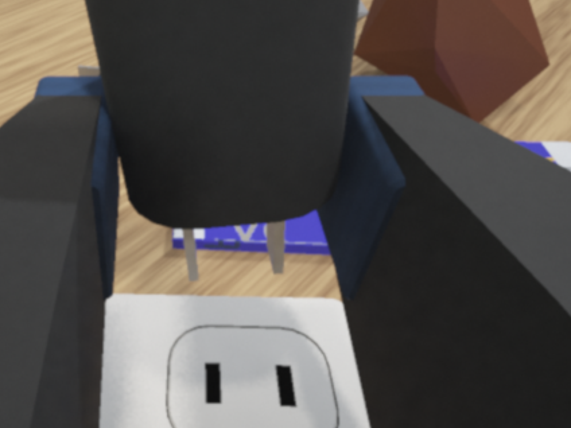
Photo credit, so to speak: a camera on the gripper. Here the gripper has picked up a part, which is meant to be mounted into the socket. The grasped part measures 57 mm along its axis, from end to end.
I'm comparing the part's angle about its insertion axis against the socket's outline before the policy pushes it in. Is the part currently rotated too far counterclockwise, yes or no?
Yes.
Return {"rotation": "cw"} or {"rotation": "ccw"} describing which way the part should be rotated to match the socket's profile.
{"rotation": "cw"}
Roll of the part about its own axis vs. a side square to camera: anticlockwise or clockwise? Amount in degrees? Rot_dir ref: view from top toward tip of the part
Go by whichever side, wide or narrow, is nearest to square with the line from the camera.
anticlockwise, 4°
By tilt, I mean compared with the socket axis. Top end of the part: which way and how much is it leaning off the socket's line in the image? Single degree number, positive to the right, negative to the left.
-4°
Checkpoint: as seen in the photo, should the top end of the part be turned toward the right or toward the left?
right
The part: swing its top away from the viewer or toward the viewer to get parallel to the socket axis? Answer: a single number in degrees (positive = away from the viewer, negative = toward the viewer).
0
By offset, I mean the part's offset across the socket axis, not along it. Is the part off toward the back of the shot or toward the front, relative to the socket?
Toward the back
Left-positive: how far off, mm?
4.3 mm
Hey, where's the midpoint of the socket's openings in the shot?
[249, 383]
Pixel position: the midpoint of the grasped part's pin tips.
[233, 263]
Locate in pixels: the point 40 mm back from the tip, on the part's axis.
[220, 21]
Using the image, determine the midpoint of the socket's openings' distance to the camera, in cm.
10.2 cm
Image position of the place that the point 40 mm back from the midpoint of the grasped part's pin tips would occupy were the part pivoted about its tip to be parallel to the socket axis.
[249, 21]
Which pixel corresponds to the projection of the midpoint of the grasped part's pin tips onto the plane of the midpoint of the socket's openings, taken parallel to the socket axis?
[227, 350]
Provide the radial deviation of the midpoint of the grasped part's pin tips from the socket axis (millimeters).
7.3 mm
